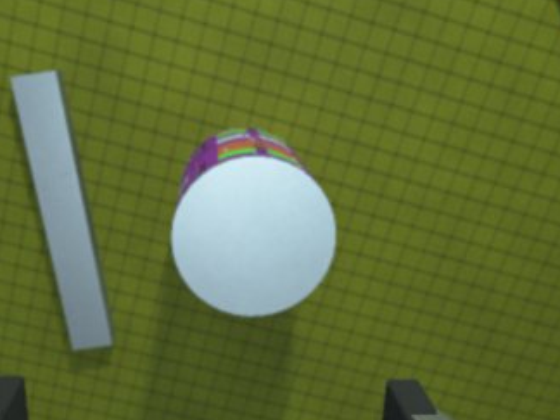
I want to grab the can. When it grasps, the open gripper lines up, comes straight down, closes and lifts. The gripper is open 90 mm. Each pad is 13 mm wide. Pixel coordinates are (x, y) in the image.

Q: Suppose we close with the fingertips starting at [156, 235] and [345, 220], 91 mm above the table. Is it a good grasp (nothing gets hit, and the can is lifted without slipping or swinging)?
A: Yes
